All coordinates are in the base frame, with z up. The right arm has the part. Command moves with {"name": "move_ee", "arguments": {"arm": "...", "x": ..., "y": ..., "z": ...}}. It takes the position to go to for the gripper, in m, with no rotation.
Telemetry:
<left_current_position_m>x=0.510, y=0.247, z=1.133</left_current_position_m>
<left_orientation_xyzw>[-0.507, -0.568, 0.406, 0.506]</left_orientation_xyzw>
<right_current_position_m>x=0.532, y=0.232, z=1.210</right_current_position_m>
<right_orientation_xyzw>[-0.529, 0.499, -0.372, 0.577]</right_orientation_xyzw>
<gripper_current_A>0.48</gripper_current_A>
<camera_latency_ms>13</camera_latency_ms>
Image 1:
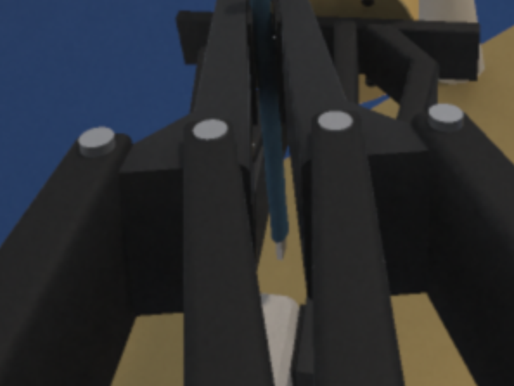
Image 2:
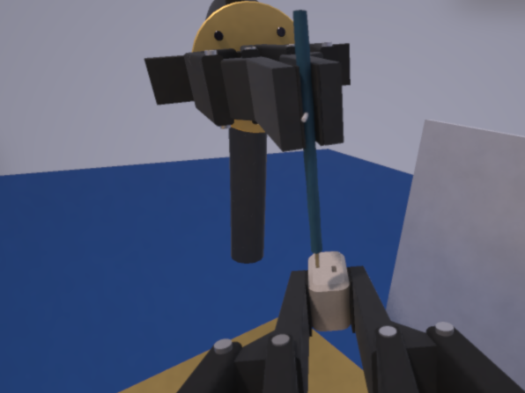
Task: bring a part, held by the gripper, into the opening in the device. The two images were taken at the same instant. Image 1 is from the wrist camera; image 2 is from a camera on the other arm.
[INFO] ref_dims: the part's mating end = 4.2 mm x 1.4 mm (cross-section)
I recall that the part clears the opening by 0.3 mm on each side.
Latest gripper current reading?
0.48 A
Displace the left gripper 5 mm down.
{"name": "move_ee", "arguments": {"arm": "left", "x": 0.510, "y": 0.247, "z": 1.128}}
